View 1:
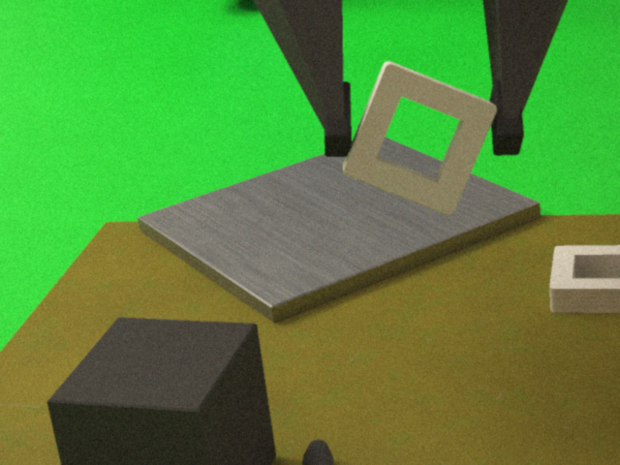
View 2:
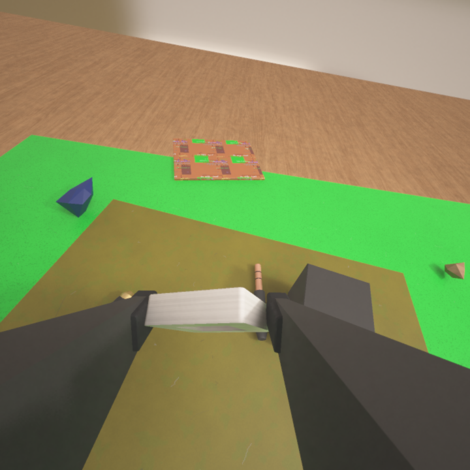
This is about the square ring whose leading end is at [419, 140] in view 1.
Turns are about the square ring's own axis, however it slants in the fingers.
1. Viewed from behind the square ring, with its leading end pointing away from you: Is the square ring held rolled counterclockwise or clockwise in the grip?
Counterclockwise

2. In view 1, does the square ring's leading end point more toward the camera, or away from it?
Toward

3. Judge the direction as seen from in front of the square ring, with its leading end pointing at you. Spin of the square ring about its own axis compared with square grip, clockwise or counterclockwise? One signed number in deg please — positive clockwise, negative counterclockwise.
22
